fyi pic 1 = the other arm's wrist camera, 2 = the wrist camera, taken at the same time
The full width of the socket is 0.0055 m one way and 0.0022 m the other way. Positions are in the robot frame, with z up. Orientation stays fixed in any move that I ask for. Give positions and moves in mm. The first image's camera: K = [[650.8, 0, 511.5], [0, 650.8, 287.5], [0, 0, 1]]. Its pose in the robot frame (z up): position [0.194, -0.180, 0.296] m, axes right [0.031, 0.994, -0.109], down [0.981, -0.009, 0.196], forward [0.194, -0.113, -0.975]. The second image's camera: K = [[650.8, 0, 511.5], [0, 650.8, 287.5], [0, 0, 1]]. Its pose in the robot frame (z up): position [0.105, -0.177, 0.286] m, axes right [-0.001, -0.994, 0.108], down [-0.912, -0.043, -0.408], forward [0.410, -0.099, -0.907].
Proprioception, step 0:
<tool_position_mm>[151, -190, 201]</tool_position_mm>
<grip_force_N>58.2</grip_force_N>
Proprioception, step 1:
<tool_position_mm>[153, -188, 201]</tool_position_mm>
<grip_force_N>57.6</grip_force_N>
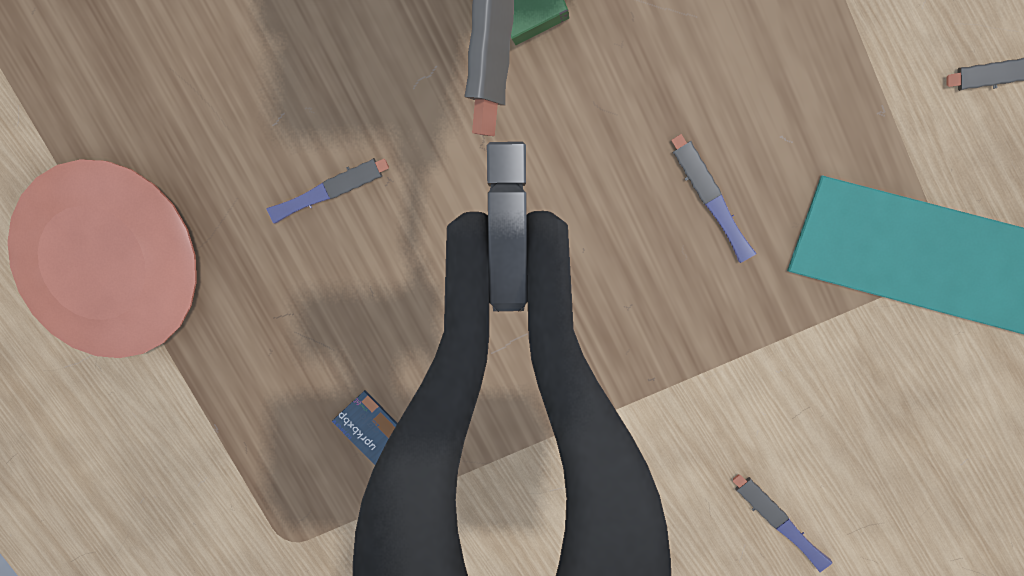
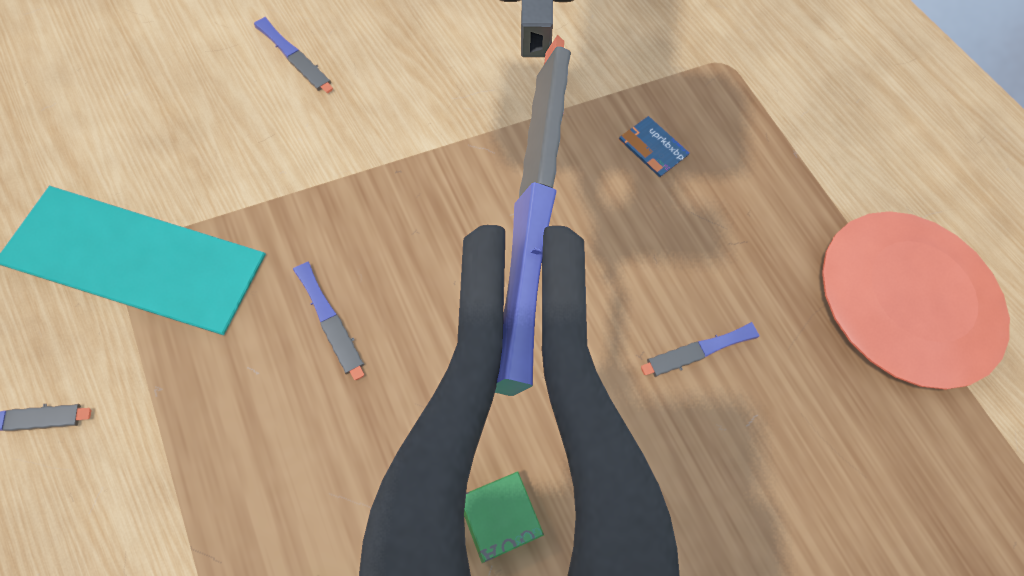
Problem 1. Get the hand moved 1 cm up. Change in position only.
[0, 0, 10]

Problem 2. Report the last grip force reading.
57.6 N

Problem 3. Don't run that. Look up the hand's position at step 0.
[151, -190, 201]

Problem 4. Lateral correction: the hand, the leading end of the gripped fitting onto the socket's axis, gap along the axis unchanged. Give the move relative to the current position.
[0, 3, -1]
